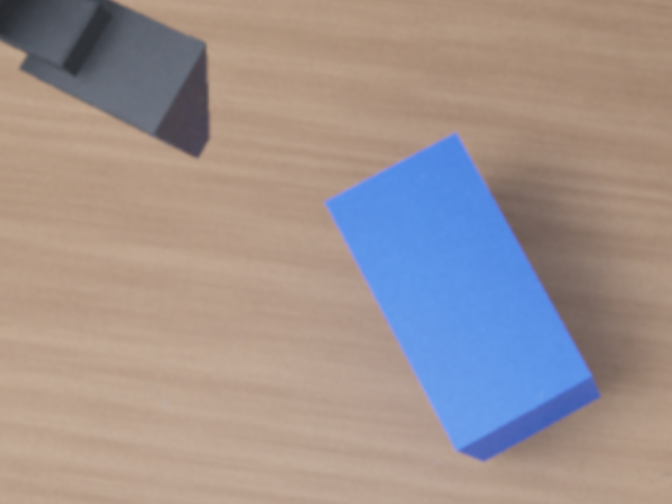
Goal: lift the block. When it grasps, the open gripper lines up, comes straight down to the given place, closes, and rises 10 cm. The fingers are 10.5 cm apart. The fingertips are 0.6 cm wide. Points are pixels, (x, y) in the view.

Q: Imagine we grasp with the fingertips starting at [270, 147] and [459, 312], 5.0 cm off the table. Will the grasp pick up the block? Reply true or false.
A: false
